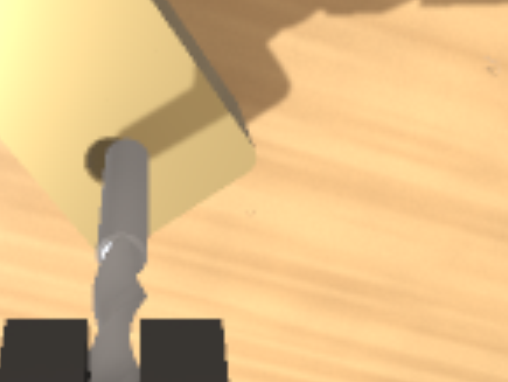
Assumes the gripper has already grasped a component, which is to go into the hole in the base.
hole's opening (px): (110, 161)
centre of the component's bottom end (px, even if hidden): (127, 157)
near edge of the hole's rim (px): (108, 139)
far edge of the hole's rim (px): (113, 182)
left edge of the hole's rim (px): (87, 164)
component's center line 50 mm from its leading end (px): (118, 311)
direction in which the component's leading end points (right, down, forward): [0.01, -0.56, 0.83]
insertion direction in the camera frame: [-0.06, -0.55, 0.83]
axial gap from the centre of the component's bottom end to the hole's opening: 3 mm
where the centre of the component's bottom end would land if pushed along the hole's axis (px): (126, 150)
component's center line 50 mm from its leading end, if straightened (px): (146, 309)
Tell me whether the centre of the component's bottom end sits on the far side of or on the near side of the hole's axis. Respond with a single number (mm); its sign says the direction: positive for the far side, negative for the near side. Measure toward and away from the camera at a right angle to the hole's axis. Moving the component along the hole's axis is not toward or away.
-2
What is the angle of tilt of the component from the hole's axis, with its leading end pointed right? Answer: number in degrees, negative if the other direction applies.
5
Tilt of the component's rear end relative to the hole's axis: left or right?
left
